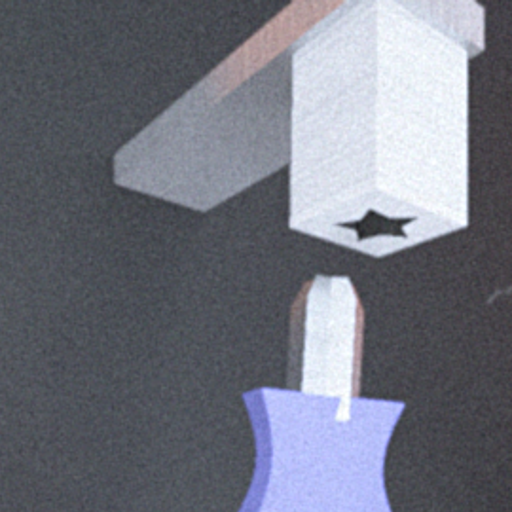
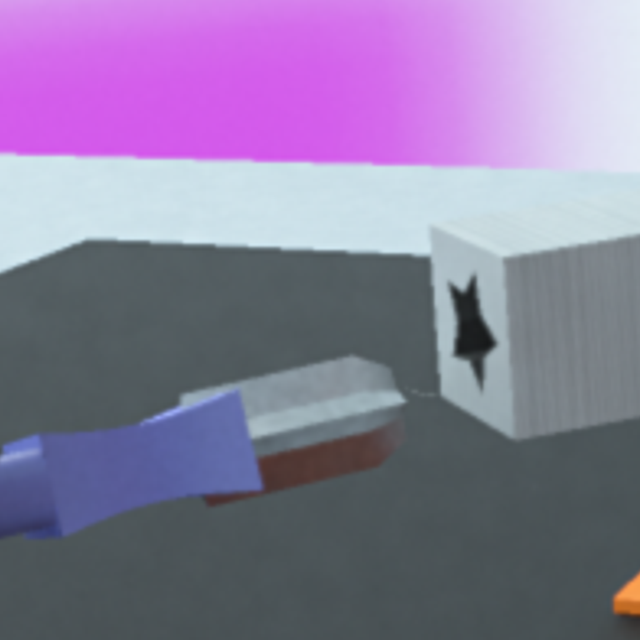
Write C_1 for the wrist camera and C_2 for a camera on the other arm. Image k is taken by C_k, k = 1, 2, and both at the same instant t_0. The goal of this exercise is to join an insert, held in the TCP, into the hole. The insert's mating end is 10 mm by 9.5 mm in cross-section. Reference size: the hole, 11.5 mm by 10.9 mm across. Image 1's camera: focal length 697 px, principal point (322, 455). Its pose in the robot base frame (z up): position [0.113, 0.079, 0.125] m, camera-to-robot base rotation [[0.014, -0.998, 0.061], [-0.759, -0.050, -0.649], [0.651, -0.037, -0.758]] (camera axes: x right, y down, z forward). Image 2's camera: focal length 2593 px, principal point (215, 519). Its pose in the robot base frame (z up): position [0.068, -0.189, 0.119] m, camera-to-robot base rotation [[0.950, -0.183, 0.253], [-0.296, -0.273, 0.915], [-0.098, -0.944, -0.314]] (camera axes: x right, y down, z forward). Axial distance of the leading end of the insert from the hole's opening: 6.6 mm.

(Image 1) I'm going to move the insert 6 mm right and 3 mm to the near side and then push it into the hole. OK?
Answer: No. Tilt the insert's rear end 3° right, pivoting on its leading end. Twist it 18° clockwise, as seen from its rear end. Then make that move, and guide it straight in.
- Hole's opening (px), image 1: (377, 226)
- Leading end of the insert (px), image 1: (330, 281)
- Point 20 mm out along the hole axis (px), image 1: (376, 376)
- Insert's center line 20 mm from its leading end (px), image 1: (321, 428)
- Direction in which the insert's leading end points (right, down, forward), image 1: [0.06, -1.00, 0.03]
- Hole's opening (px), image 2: (471, 329)
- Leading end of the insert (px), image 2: (394, 404)
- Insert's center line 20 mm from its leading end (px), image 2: (179, 455)
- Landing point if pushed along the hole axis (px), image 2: (464, 391)
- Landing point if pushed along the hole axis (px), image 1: (330, 234)
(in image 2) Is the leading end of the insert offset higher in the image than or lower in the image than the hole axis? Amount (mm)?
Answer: Lower, 5 mm
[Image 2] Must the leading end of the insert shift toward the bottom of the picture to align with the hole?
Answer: No
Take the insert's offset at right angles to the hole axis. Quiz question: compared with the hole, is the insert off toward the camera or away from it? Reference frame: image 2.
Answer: Away from it
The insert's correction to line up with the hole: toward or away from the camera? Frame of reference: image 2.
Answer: Toward
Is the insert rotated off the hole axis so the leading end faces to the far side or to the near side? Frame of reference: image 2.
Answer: Near side
